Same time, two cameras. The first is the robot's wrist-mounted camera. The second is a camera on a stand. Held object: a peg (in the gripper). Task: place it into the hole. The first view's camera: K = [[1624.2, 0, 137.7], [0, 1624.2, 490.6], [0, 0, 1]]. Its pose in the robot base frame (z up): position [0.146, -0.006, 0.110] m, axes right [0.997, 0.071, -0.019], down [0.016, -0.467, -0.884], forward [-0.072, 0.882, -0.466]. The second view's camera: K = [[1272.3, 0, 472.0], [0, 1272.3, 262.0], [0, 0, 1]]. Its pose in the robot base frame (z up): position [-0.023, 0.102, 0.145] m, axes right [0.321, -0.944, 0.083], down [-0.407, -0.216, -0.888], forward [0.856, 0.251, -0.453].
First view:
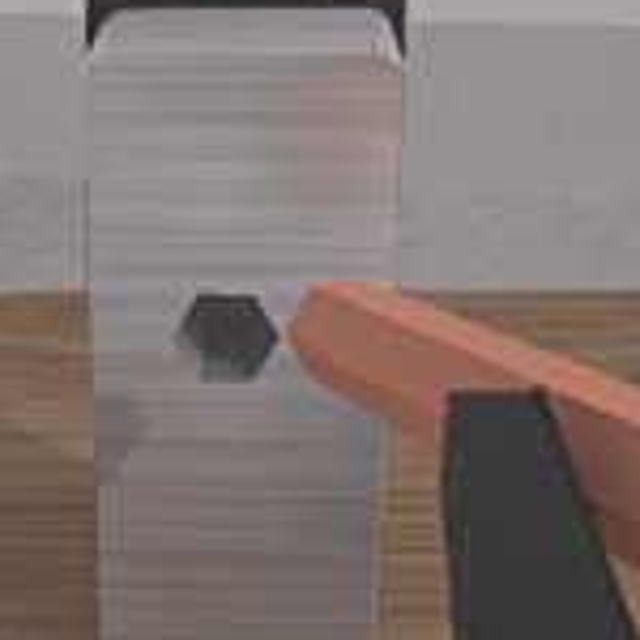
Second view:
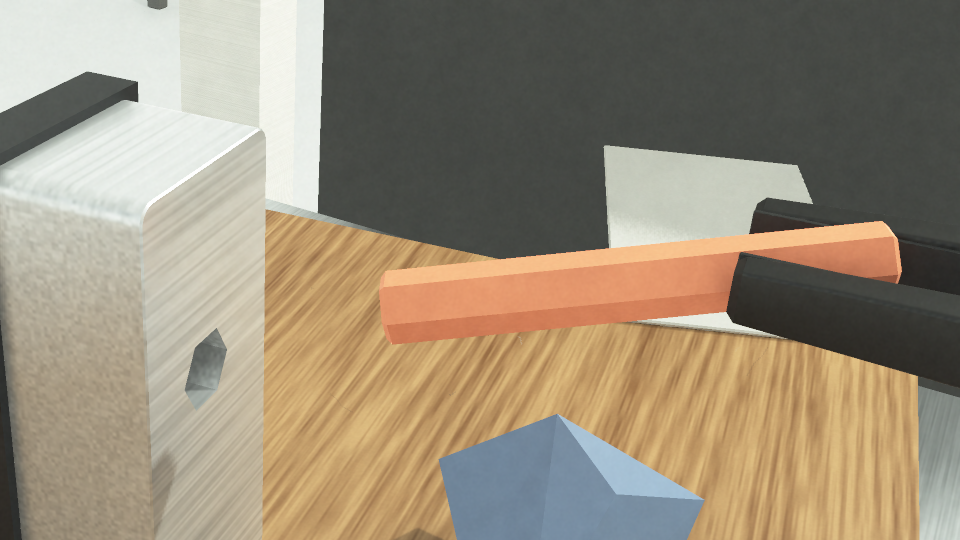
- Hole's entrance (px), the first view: [225, 337]
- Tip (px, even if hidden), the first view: [333, 328]
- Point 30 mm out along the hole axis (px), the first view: [220, 435]
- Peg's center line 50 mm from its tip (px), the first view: [541, 428]
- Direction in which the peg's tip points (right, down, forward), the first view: [-0.25, -0.27, 0.93]
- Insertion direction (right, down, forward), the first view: [0.07, -0.47, 0.88]
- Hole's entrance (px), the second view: [206, 369]
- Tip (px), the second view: [383, 308]
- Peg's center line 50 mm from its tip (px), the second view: [677, 279]
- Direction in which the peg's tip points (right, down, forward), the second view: [-0.99, 0.10, 0.05]
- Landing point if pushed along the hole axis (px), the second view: [242, 273]
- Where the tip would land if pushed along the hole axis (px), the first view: [326, 249]

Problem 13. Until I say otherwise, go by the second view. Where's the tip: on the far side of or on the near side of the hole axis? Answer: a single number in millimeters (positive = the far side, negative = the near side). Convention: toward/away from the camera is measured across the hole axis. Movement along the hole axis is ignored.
4.0

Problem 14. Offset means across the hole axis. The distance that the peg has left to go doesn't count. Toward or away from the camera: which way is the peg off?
Away from the camera

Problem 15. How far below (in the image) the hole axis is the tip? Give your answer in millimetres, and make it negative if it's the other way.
-17.5

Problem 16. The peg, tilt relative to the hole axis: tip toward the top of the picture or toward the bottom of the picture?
Down

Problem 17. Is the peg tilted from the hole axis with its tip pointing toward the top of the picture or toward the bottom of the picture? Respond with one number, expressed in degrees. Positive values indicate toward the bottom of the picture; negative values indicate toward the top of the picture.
20

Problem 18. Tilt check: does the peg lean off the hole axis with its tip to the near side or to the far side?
Near side

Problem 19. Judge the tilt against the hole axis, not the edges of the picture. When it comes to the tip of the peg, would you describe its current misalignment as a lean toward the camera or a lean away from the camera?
Toward

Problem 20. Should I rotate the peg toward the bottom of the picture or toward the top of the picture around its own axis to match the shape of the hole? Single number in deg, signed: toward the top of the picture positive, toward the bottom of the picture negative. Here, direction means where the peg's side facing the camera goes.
0

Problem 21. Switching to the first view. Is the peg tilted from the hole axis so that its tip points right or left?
Left
